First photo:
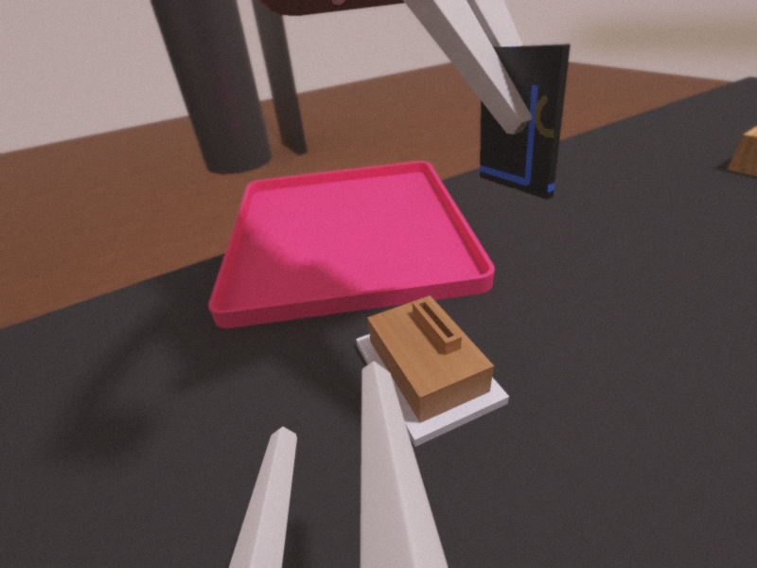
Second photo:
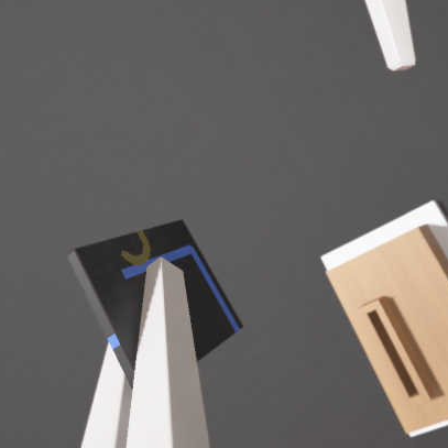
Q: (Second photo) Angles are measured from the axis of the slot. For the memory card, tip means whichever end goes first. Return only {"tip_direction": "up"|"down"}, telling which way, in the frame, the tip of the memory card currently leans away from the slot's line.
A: {"tip_direction": "up"}
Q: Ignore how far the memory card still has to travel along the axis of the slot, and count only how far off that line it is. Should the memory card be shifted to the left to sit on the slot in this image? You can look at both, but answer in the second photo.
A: No
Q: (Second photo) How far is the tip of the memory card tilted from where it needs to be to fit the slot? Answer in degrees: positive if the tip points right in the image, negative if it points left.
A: -2.8°
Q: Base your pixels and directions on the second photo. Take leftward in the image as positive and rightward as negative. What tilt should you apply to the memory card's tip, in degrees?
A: -2.8°
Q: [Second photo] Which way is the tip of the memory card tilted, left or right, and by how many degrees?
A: Left, 2.8 degrees
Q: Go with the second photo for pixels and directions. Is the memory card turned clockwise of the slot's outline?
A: No.
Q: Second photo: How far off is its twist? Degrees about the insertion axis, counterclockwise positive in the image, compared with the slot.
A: +4.8
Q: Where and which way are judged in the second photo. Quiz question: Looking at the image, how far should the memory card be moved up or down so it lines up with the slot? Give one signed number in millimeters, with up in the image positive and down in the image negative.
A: -32 mm
